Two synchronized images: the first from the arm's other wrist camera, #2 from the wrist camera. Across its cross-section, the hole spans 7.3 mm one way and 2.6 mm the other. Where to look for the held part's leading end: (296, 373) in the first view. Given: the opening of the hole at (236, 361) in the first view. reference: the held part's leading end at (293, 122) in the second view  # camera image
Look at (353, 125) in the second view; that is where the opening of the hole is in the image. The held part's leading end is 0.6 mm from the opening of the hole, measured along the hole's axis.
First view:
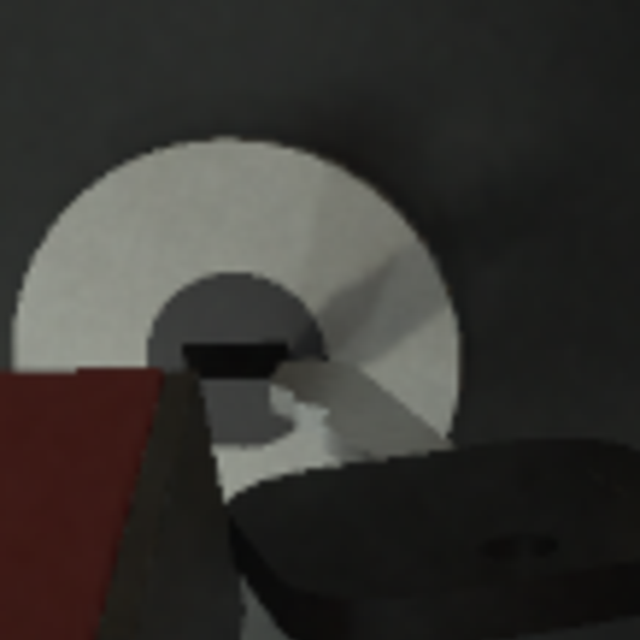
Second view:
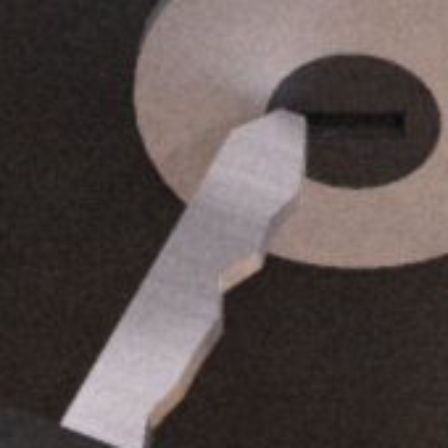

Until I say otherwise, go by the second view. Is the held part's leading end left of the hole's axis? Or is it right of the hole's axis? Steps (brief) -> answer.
Tip at (293, 122), hole at (353, 125)
Gap along the axis ≈ 0.6 mm
Pushed straight in, it lands at (294, 116)
Its miss has a component of 59.7 px left
Scale that way ≈ 14.2 px/mm
Offset = 59.7 / 14.2 = 4.2 mm
Final answer: left
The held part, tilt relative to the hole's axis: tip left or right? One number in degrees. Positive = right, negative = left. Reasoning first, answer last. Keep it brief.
Tip at (293, 122)
20 mm back along its center line: (166, 347)
If it were straight, that would be at (284, 362)
The difference has a component of 120.3 px left
At about 15.57 px/mm, that's 120.3 / 15.57 = 7.7 mm
Its rear end leans asin(7.7 / 20) = 23° that way, so its tip points right
Final answer: +23
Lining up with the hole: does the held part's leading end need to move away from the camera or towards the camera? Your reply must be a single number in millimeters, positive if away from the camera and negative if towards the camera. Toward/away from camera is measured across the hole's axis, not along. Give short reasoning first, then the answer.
The second view: tip at (293, 122), hole at (353, 125)
The first view: tip at (296, 373), hole at (236, 361)
Let g be the gap along the axis, d the offset away from the second view's camera, and s the offset to the right in the second view
s ≈ -4.2 mm
In the second view it looks -0.1 mm out along the axis: 0.71 g + 0.7 d + 0.02 s = -0.1
In the first view it looks -1.6 mm out along the axis: 0.32 g - 0.79 d + 0.53 s = -1.6
Solving: g = 0.5 mm, d = -0.6 mm
Final answer: +0.6
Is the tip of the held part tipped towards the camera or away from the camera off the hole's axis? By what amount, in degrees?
4° towards
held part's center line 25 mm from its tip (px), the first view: (397, 463)
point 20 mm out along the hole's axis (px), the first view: (172, 450)
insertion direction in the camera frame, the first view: [-0.01, -0.21, 0.98]
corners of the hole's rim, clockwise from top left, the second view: (301, 111), (405, 111), (404, 139), (303, 139)
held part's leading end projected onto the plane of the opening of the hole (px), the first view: (298, 371)
